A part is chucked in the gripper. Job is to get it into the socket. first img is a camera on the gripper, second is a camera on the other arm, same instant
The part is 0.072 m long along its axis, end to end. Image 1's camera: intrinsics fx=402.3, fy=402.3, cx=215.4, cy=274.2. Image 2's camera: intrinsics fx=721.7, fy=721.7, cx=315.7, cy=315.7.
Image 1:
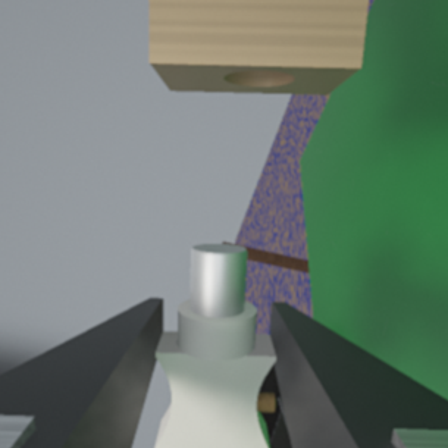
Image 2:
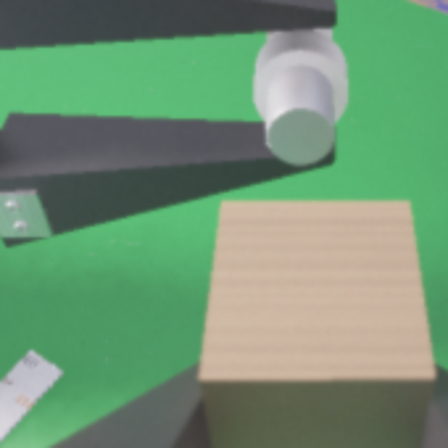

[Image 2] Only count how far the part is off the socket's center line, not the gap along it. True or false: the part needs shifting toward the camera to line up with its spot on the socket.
False
